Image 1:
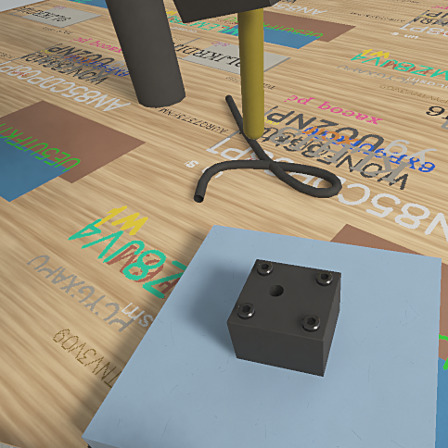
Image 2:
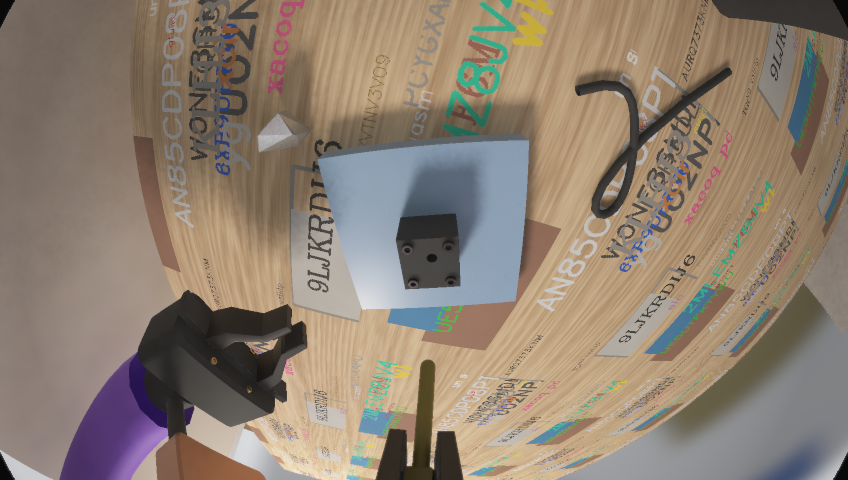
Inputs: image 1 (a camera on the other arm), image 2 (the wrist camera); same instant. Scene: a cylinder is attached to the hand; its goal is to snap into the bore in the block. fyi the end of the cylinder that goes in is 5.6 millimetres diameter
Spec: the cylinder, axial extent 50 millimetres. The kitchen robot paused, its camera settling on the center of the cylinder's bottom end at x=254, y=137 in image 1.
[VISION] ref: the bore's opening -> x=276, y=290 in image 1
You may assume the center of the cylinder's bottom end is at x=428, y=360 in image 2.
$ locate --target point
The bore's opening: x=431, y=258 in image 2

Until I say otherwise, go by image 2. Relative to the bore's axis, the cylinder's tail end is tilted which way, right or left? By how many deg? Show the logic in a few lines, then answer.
Tip at x=428, y=360
30 mm back along its center line: x=423, y=438
If it were straight, that would be at x=425, y=435
The difference has a component of 2.8 px left
At about 3.14 px/mm, that's 2.8 / 3.14 = 0.9 mm
Its tail end leans asin(0.9 / 30) = 2° that way, so its tip points right
Answer: 2° left

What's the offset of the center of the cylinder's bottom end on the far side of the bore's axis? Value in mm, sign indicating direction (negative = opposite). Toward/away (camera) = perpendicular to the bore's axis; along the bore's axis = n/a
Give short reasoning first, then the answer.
Image 2: tip at x=428, y=360, bore at x=431, y=258
Image 1: tip at x=254, y=137, bore at x=276, y=290
Let g be the gap along the axis, d the offset away from image 2's camera, and s the offset to the right in image 2
s ≈ -0.4 mm
In image 2 it looks 38.2 mm out along the axis: 0.61 g + 0.8 d = 38.2
In image 1 it looks 41.6 mm out along the axis: 0.65 g - 0.37 d + 0.66 s = 41.6
Solving: g = 63.9 mm, d = -0.9 mm
Answer: -0.9

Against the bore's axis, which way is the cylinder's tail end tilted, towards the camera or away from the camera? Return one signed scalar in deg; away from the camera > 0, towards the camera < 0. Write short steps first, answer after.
If it were straight, the cylinder would be seen about 57° from end-on
It's seen about 64° from end-on
Its tail end leans 64 - 57 = 7° away from the camera, so its tip points towards the camera
Answer: 7
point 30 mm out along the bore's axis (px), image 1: x=268, y=230
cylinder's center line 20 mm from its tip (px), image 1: x=251, y=63
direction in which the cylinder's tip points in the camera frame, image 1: [-0.07, 0.67, 0.74]
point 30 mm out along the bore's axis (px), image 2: x=431, y=298
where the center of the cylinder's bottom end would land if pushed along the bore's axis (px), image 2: x=431, y=257
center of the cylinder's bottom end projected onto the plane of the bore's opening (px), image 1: x=274, y=291

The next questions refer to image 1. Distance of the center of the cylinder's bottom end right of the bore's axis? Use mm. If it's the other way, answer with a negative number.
-0.7

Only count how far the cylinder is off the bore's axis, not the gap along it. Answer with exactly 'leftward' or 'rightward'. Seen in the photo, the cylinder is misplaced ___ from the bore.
leftward
